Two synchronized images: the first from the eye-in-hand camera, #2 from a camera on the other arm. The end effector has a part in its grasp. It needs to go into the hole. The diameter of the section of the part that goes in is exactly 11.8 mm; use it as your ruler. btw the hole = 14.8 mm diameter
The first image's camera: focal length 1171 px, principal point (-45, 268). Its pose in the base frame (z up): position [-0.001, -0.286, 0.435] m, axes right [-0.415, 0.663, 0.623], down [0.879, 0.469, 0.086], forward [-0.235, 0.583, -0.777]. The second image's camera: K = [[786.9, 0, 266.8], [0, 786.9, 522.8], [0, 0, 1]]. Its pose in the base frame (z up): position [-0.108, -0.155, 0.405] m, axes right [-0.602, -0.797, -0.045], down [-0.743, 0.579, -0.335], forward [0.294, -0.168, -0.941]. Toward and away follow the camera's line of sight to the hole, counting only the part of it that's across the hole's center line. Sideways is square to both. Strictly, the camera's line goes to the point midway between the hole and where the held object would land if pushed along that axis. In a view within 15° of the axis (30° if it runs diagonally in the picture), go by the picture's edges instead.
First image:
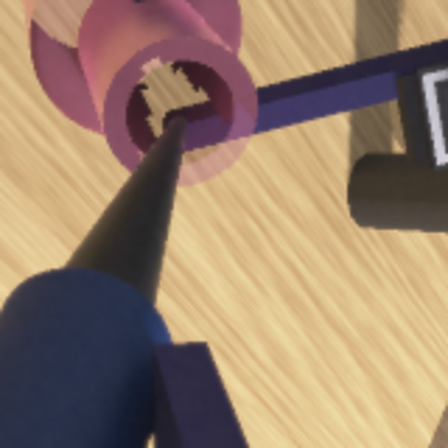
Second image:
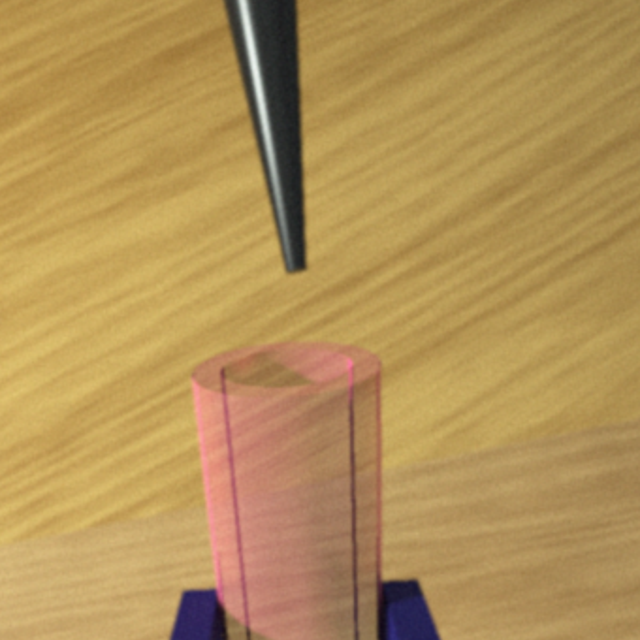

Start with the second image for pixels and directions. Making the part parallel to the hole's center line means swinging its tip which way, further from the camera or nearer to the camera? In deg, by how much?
further, 20°

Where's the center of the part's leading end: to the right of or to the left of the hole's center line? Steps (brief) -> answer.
Tip at (296, 271), hole at (286, 366)
Gap along the axis ≈ 10.0 mm
Pushed straight in, it lands at (301, 362)
Its miss has a component of 15.5 px to the right
Scale that way ≈ 8.86 px/mm
Offset = 15.5 / 8.86 = 1.7 mm
Answer: right

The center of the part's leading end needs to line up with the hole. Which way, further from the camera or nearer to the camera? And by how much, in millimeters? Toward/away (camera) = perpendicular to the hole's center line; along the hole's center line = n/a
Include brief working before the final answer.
The second image: tip at (296, 271), hole at (286, 366)
The first image: tip at (178, 124), hole at (179, 113)
Let g be the gap along the axis, d the offset away from the second image's camera, and s the offset to the right in the second image
s ≈ 1.7 mm
In the second image it looks 10.0 mm out along the axis: 0.96 g + 0.28 d = 10.0
In the first image it looks -0.8 mm across the axis (right is positive): -0.97 d + 0.26 s = -0.8
Solving: g = 10.0 mm, d = 1.3 mm
Answer: nearer, 1.3 mm

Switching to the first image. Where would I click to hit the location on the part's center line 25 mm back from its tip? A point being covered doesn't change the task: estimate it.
(138, 218)

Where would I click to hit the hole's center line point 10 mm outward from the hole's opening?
(191, 133)

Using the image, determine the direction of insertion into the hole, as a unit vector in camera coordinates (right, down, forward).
[0.03, -0.38, 0.92]

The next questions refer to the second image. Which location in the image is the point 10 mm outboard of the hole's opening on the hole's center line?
(280, 274)

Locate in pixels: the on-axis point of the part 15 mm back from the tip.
(277, 125)

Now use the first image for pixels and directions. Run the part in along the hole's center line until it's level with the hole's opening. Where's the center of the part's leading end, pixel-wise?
(167, 104)
